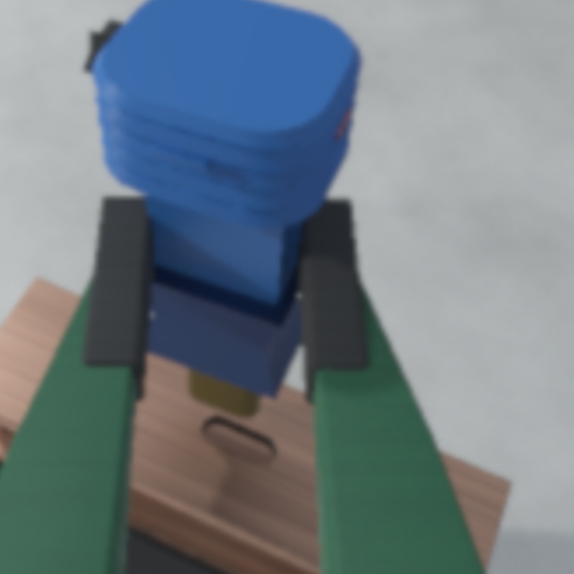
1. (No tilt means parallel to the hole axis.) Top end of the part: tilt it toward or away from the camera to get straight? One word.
toward
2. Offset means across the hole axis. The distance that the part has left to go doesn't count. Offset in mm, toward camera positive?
-3.2 mm
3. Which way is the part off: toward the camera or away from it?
Away from the camera, 3.2 mm.
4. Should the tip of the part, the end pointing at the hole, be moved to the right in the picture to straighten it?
No
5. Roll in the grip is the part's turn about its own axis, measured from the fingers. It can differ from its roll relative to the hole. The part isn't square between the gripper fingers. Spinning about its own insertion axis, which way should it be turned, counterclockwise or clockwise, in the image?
counterclockwise
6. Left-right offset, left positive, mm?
3.3 mm
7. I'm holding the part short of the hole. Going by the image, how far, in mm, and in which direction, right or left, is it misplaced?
3.3 mm, left
